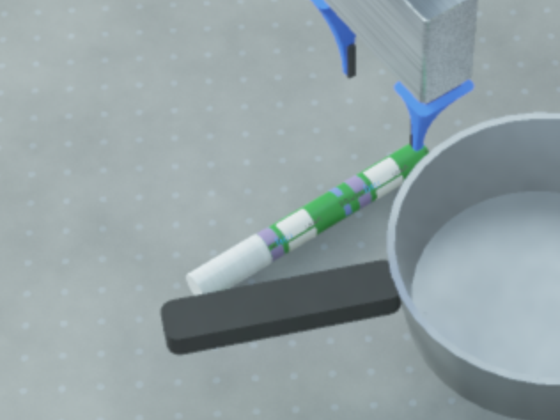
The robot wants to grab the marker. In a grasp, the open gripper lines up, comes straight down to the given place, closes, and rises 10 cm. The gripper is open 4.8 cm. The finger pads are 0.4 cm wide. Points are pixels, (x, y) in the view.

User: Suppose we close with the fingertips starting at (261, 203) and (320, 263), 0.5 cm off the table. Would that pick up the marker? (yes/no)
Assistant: yes
